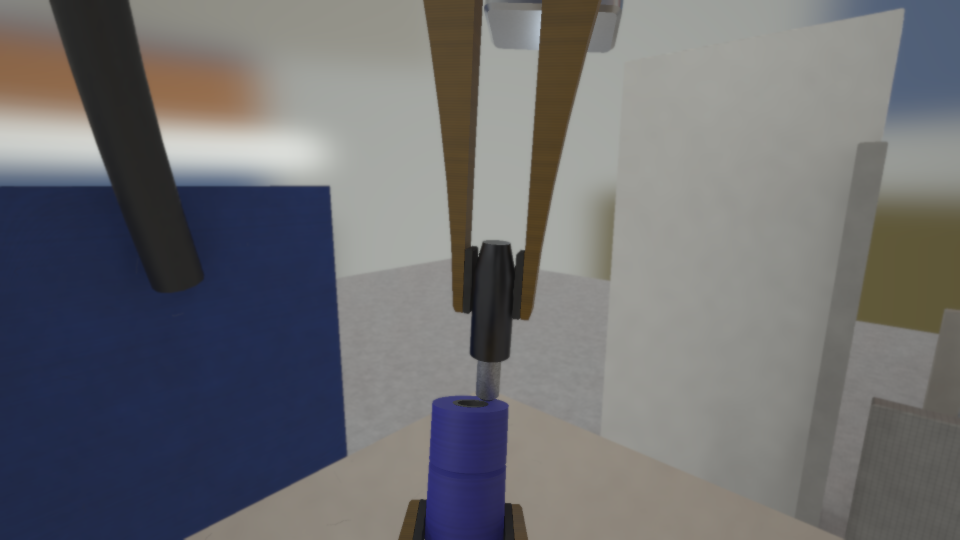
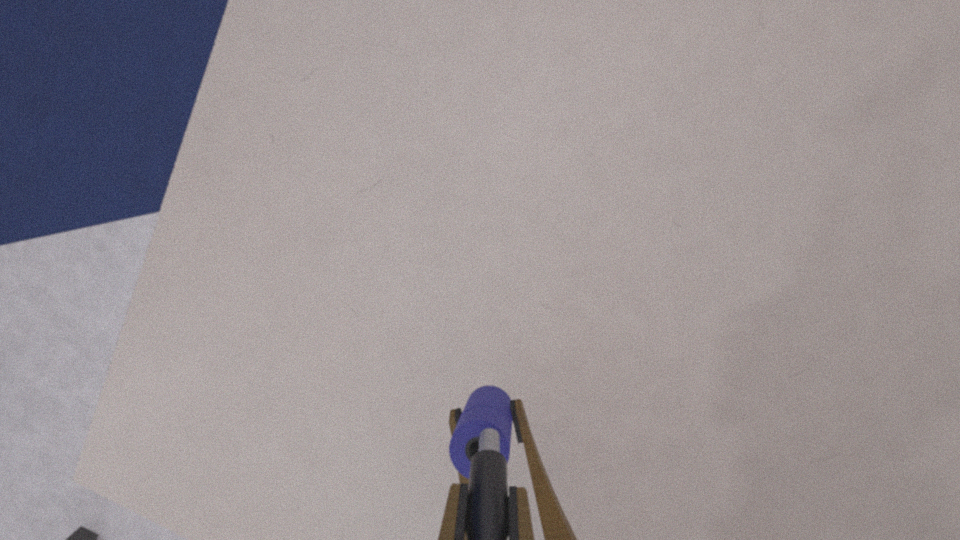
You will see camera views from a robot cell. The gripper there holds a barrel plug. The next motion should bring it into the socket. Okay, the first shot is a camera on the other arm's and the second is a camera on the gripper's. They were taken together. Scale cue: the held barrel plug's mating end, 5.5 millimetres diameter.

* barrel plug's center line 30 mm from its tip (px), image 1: (494, 272)
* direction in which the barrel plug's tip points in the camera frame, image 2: [0.04, -0.32, 0.95]
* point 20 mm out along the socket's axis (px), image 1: (474, 313)

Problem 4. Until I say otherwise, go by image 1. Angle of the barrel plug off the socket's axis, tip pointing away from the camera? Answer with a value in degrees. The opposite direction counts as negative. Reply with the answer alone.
+19

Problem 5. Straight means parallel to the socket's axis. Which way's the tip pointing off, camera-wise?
Away from the camera.
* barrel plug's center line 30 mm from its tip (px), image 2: (487, 531)
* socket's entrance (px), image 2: (479, 450)
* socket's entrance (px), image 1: (470, 403)
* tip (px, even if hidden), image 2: (489, 434)

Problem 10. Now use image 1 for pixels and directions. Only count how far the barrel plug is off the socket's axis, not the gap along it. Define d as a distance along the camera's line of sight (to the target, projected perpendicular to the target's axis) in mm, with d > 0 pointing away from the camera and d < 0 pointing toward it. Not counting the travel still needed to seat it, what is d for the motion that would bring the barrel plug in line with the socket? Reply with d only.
-4.4

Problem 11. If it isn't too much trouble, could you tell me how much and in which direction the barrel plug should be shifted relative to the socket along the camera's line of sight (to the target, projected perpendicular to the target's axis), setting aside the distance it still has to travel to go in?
4.4 mm toward the camera
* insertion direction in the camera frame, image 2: [0.10, -0.01, 0.99]
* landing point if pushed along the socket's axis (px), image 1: (487, 400)
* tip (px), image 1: (487, 397)
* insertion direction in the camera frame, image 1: [-0.05, 0.99, -0.09]
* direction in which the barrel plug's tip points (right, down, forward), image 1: [-0.05, 0.97, 0.23]
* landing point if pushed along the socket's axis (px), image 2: (489, 433)
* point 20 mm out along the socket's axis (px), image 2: (470, 487)
